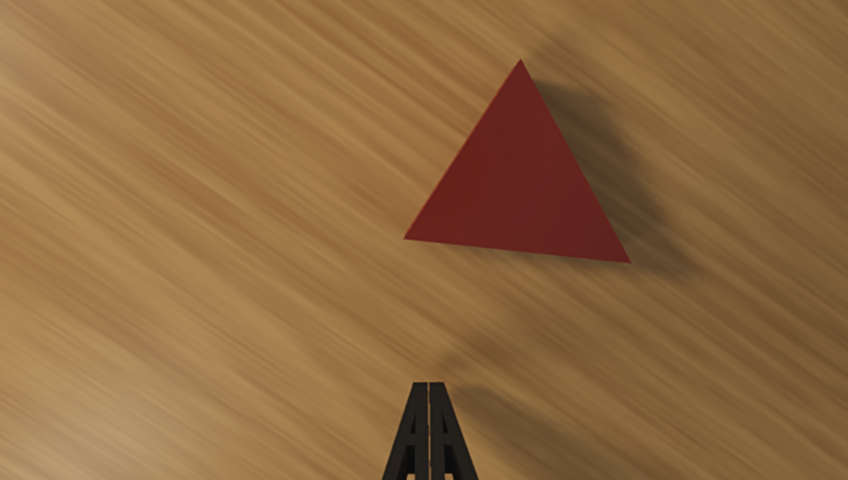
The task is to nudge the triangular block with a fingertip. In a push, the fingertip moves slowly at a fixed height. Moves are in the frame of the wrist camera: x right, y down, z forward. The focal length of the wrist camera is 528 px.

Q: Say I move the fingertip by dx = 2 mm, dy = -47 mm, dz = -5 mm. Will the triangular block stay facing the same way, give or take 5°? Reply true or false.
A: false

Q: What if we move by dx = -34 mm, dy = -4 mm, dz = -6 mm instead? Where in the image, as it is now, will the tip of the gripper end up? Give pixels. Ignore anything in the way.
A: (283, 377)

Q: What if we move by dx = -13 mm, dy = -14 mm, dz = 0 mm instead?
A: (378, 330)
